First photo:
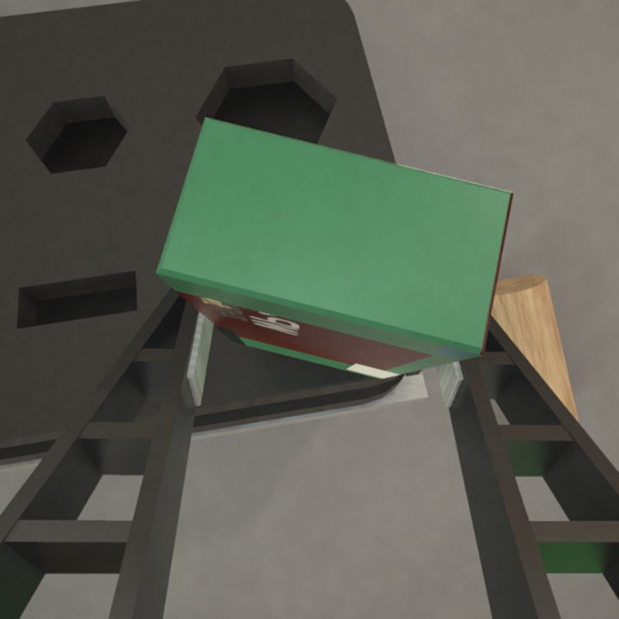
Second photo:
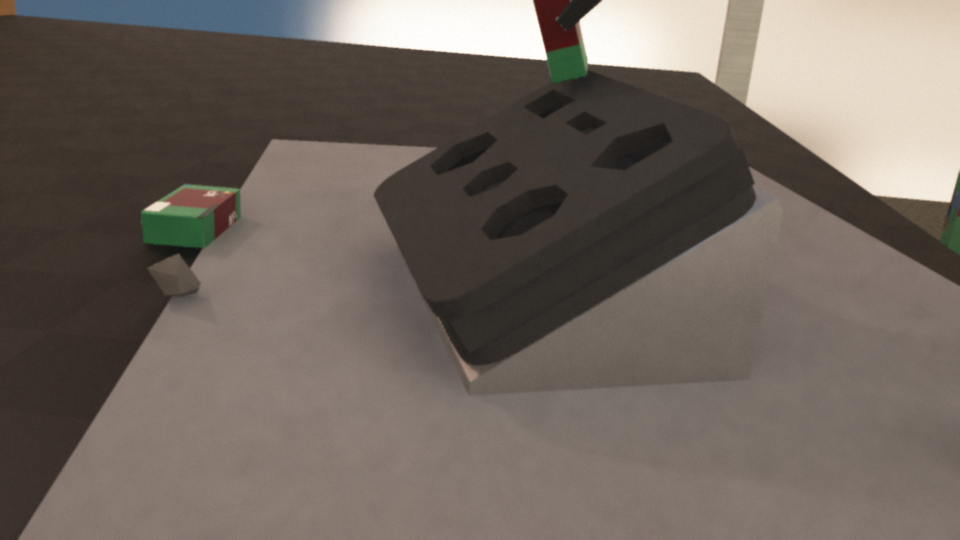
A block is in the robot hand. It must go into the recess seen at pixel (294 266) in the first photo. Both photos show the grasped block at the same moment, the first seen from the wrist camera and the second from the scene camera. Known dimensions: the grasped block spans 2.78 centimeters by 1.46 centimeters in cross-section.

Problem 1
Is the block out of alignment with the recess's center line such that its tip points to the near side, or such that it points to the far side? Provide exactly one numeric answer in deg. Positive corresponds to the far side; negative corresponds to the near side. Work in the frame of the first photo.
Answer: 11

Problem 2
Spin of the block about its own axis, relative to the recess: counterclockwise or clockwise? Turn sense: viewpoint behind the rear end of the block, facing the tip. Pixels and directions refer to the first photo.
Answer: Clockwise

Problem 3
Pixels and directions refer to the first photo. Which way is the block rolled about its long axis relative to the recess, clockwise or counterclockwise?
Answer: Clockwise

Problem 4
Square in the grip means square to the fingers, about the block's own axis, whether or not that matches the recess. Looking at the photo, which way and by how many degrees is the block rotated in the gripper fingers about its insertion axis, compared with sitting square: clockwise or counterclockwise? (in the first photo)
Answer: clockwise, 14°

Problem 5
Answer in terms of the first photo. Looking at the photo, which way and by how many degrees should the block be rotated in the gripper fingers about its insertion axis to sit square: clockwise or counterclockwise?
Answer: counterclockwise, 14°

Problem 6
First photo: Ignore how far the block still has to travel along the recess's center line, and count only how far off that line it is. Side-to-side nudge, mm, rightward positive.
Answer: -4 mm

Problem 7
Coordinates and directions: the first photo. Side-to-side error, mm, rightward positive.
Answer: 4 mm

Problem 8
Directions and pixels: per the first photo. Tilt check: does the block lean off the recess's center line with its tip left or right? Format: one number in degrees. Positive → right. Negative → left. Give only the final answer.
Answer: -1

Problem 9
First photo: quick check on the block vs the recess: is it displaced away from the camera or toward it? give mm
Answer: toward the camera, 15 mm

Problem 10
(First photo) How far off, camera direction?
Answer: 15 mm too close to the camera.
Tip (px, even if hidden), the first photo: [315, 322]
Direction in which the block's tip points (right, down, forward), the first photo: [-0.03, 0.18, 0.98]
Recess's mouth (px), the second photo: [548, 103]
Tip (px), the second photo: [571, 72]
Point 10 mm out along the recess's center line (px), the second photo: [538, 83]
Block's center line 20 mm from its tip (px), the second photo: [560, 26]
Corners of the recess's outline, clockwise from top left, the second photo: [523, 106], [552, 89], [575, 99], [543, 118]
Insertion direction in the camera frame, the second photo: [0.45, 0.79, 0.42]
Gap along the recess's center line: 0.6 cm
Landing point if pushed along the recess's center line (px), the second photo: [576, 85]
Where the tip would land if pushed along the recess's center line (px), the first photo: [315, 333]

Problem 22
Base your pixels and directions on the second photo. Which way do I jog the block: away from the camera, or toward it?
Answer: toward
